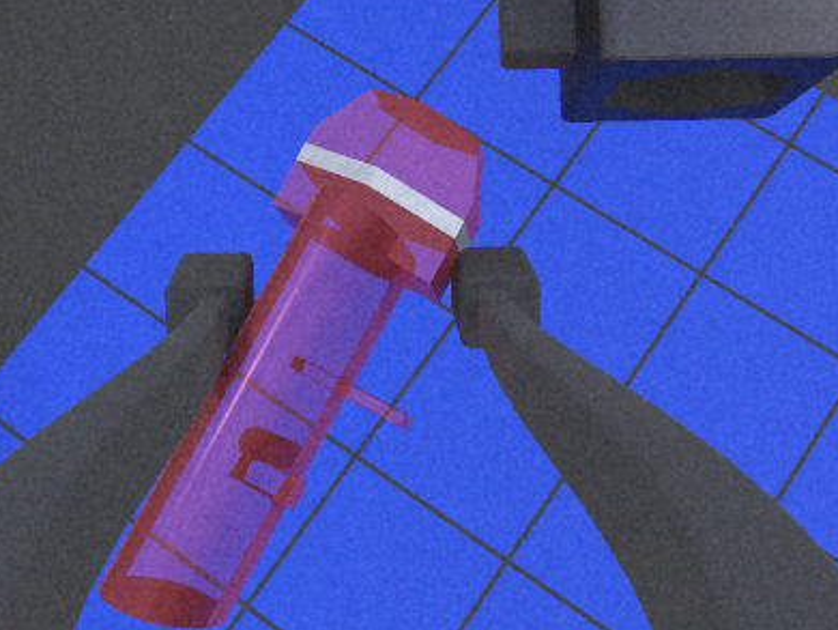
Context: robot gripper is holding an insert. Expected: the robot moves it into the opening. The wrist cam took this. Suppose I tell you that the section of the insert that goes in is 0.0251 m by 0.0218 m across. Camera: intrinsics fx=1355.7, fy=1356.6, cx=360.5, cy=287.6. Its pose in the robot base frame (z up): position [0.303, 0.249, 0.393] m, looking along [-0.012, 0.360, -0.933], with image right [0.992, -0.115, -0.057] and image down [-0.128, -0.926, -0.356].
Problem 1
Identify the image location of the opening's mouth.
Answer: [695, 92]
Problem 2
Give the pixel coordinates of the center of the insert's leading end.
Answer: [428, 123]
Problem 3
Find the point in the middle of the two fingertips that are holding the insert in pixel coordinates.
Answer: [352, 282]
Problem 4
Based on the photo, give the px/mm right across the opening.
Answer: 8.0
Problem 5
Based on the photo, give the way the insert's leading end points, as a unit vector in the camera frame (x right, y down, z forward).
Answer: [0.47, -0.87, 0.10]
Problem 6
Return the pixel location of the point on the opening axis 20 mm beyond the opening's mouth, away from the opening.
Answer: [702, 246]
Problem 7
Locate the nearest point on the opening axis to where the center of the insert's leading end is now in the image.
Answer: [696, 124]
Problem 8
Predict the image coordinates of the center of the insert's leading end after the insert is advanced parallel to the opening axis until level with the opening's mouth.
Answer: [427, 90]
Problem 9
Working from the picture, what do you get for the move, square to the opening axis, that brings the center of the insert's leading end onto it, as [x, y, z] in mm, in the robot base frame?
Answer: [34.3, -2.2, -5.6]
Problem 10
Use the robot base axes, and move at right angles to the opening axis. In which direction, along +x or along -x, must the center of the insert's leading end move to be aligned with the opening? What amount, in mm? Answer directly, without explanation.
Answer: +x, 34 mm
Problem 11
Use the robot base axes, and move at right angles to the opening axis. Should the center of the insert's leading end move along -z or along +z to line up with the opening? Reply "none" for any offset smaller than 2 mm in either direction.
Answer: -z
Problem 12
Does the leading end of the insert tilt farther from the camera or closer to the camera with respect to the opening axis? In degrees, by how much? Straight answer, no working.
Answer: Farther, 6 degrees
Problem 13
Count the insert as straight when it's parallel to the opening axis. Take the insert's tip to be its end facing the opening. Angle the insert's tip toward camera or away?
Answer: toward
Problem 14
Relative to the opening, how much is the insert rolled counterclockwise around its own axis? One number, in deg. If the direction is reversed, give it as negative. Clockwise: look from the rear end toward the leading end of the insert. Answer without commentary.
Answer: 10
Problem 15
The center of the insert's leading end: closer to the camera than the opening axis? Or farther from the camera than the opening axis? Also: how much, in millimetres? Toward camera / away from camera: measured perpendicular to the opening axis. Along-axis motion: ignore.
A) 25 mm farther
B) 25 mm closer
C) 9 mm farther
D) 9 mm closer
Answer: D
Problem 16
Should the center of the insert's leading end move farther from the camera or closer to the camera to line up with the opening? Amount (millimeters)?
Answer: Farther, 9 mm
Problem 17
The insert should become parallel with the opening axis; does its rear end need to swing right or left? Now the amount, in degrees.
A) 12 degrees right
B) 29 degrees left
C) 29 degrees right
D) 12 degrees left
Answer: C
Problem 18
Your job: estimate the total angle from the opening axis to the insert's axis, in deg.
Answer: 30 degrees
